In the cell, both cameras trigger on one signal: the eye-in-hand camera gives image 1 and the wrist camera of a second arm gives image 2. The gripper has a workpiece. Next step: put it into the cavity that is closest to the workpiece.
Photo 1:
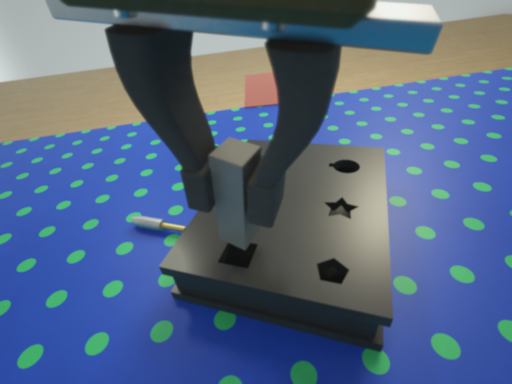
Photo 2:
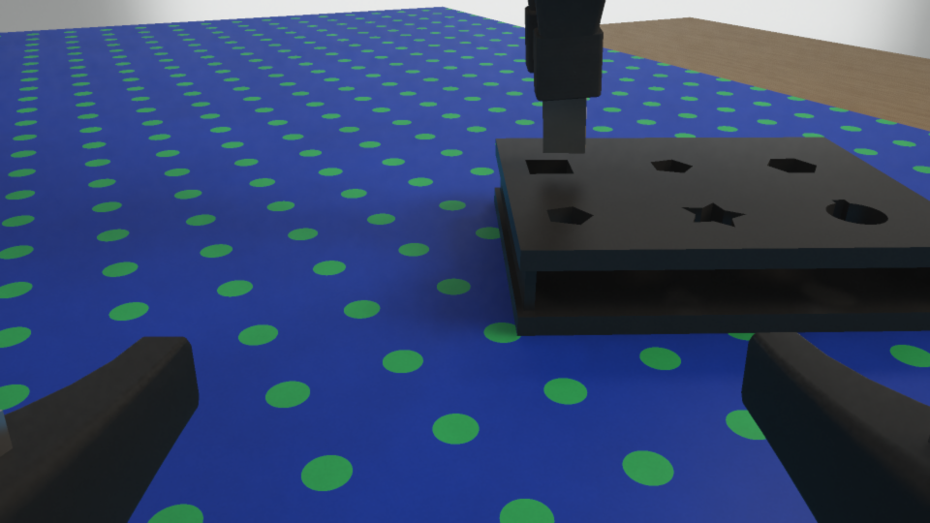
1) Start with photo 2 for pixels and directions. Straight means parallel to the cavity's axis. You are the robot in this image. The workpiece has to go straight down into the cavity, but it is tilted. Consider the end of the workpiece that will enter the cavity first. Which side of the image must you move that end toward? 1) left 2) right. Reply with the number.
1
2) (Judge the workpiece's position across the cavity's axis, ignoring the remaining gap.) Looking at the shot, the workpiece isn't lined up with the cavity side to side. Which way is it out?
Right
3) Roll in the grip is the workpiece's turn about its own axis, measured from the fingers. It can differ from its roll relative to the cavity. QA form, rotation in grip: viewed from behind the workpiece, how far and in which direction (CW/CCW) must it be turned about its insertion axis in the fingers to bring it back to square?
11° CCW
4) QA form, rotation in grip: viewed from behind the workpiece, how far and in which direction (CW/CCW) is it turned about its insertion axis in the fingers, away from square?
11° CW
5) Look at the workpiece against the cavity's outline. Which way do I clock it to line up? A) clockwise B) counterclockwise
B
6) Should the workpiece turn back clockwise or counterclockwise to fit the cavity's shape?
counterclockwise
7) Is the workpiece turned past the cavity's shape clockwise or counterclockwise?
clockwise
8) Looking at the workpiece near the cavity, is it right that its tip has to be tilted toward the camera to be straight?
Yes
